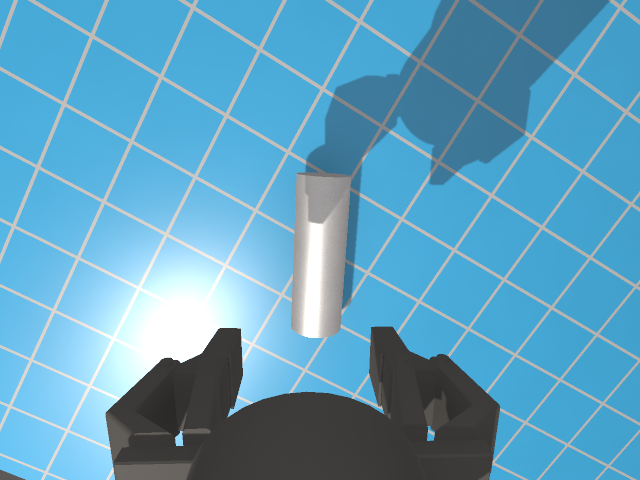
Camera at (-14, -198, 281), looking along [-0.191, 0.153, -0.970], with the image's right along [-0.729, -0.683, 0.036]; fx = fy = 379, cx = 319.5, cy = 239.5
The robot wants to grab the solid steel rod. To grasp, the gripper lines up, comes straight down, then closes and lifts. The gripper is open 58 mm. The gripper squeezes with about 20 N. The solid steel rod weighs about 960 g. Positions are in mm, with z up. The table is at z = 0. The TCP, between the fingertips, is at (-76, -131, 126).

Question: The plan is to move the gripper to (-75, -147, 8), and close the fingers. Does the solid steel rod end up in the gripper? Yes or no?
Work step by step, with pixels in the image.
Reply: Open fingertips: (281, 253) and (358, 252)
Their height above the table: 8 mm
Way in: clear.
The fingers overlap it by 30 mm from their tips.
Width at the pads: 38 mm
Once gripped, the pads press on it head-on.
Weight: about 960 g
Center of mass: (319, 254), 2 mm horizontally from the middle of where it's gripped
The pads can hold that.
Answer: Yes
